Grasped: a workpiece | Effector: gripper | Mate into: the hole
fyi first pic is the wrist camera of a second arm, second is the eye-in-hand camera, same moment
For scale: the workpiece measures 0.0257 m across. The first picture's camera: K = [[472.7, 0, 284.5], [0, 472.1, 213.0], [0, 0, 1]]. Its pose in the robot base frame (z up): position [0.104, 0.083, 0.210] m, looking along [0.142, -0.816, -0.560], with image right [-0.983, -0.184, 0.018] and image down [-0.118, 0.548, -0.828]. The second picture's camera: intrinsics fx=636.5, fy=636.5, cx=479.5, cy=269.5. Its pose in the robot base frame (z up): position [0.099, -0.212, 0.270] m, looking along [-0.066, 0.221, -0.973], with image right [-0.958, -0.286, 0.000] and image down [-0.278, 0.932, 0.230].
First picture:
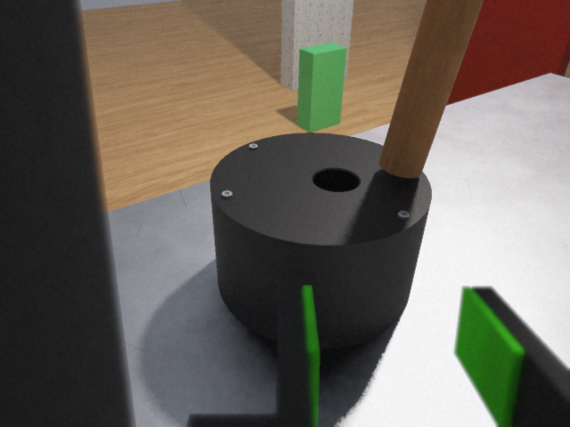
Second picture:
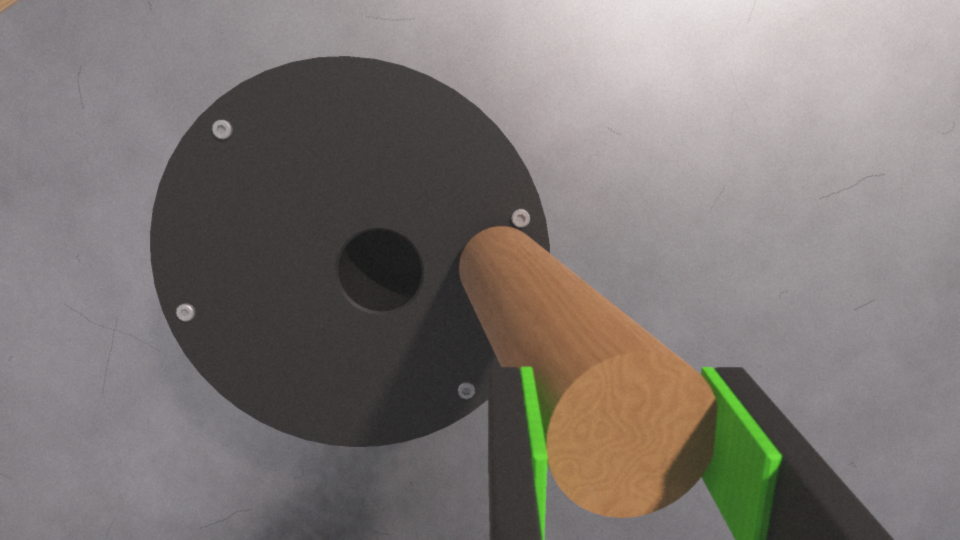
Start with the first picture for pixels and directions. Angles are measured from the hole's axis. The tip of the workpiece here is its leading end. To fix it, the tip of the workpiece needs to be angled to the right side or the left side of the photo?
It needs to be angled to the right side.
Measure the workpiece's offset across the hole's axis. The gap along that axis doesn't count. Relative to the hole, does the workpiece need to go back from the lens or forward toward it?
Forward toward the lens, 14 mm.
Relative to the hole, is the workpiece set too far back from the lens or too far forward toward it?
Too far back from the lens, 14 mm.
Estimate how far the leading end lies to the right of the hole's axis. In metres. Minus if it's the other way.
+0.036
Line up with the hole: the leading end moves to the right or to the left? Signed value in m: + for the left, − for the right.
+0.036
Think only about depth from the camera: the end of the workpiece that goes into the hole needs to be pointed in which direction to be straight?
Away from the camera
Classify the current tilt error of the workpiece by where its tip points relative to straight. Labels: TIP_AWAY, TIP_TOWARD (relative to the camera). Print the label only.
TIP_TOWARD
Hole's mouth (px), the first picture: (336,179)
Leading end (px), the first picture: (400,167)
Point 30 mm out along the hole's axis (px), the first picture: (340,131)
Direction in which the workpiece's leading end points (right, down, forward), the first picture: [-0.16, 0.83, 0.54]
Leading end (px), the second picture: (500,267)
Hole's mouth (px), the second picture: (379,271)
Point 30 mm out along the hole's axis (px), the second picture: (362,297)
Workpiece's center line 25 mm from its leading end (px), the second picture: (516,287)
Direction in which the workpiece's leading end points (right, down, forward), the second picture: [-0.14, -0.22, 0.96]
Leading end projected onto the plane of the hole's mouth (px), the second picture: (499,263)
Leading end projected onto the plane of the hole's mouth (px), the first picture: (398,174)
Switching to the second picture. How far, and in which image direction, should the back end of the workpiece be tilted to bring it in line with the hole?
8° to the left
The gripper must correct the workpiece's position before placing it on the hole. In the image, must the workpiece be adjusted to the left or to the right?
To the left
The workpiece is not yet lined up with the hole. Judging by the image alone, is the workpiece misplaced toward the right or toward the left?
Toward the right
